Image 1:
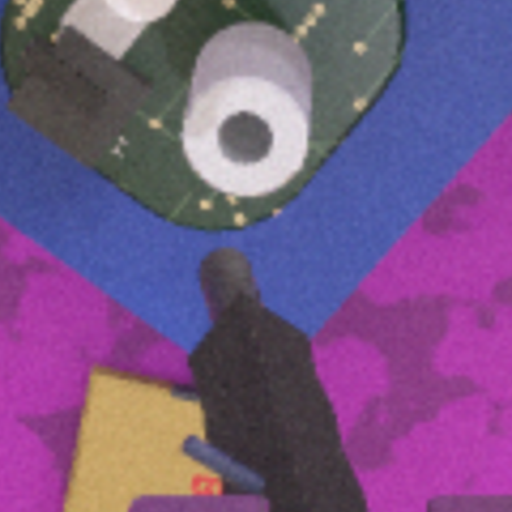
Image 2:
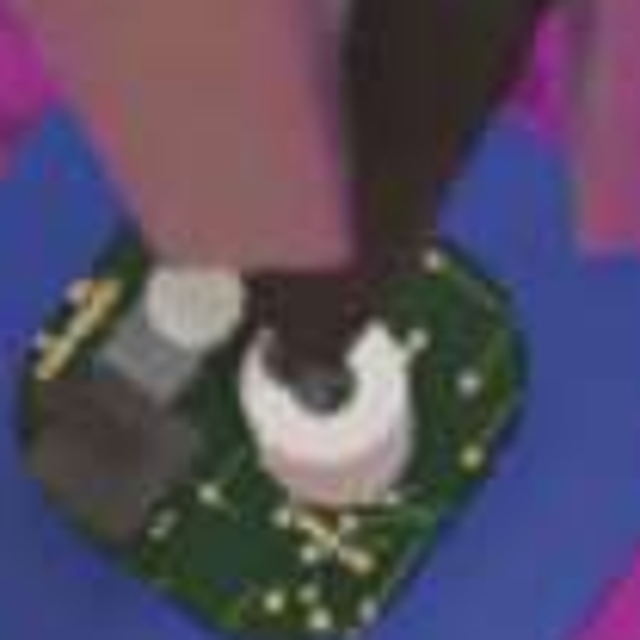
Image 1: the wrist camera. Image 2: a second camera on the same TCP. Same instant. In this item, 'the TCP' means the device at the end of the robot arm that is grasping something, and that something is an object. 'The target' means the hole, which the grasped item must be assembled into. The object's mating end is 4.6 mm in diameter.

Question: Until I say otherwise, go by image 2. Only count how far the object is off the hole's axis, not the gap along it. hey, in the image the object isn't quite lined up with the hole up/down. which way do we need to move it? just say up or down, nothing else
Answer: up
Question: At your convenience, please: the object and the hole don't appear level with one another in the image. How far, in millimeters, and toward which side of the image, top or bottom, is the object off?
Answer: Toward the bottom, 3.7 mm
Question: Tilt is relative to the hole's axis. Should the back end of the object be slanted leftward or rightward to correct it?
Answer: It should be slanted leftward.
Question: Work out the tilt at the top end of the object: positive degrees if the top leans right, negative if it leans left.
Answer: +10°
